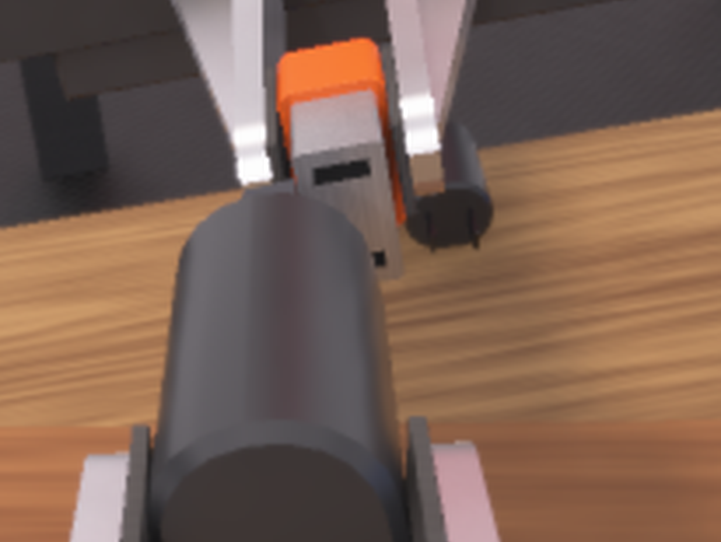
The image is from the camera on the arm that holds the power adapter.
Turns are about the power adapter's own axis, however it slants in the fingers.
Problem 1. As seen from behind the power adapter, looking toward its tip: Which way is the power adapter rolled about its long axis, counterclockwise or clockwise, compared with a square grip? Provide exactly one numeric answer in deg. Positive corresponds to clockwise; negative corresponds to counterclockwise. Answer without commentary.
-12
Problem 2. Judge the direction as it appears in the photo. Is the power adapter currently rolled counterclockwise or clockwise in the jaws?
Counterclockwise
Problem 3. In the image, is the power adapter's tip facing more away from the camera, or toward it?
Away
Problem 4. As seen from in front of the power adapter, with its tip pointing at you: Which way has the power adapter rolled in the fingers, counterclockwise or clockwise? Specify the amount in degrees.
12 deg clockwise
